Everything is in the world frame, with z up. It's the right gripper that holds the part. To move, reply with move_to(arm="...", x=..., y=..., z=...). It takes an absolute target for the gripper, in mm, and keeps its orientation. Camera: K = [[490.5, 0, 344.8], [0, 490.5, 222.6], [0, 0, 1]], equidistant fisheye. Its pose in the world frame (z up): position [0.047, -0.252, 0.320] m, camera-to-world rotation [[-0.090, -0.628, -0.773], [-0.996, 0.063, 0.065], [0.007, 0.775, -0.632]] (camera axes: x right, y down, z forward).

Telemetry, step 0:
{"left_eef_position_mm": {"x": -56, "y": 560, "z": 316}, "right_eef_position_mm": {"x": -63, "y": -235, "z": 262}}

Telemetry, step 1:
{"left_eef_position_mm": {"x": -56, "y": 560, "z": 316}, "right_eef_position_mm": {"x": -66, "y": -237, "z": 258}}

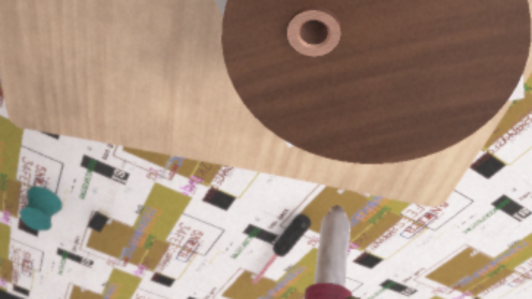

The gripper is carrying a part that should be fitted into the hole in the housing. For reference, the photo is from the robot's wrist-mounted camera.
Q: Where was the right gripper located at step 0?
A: {"x": -63, "y": -235, "z": 262}
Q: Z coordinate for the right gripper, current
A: 258
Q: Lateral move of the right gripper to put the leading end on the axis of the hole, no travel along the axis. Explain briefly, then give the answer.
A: Now at {"x": -66, "y": -237, "z": 258}
Move by {"x": 29, "y": 5, "z": 0}
x: -66 + 29 = -37
y: -237 + 5 = -232
z: 258 + 0 = 258
So: move_to(arm="right", x=-37, y=-232, z=258)
